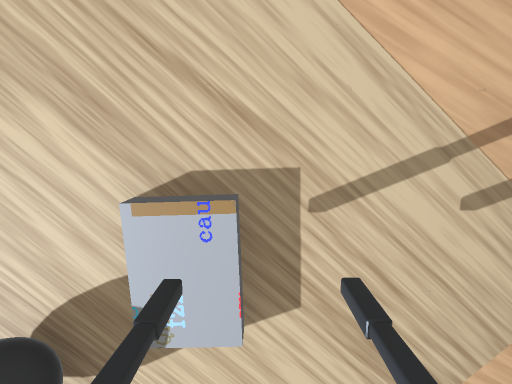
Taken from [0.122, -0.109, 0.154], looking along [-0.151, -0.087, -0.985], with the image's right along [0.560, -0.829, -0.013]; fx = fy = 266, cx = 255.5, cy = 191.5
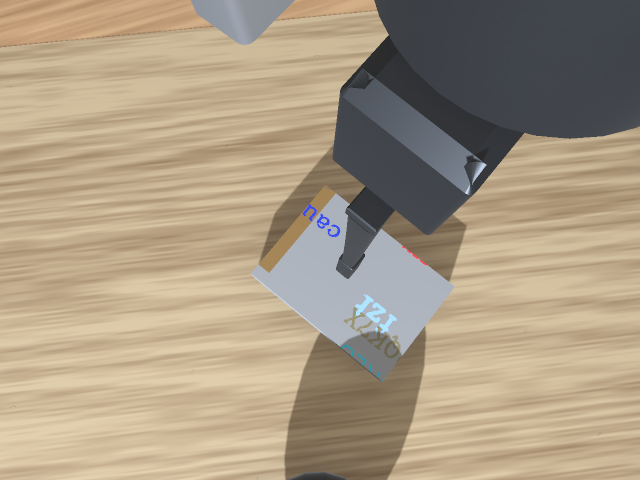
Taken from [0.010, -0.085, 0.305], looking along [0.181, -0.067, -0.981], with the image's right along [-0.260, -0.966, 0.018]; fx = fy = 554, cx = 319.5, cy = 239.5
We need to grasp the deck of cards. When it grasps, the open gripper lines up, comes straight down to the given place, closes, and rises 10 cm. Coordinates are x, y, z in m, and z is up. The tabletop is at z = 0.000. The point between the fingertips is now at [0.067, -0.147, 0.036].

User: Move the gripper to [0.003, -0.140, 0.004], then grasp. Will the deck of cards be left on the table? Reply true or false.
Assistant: false

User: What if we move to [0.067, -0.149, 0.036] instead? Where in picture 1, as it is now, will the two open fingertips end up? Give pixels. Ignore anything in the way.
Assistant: [186, 288] and [343, 287]

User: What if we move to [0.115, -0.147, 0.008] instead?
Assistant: [240, 195] and [377, 194]

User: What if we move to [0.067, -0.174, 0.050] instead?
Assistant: [224, 334] and [398, 333]

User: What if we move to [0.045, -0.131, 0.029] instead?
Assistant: [136, 295] and [283, 295]

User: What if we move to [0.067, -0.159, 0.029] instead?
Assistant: [206, 291] and [355, 290]
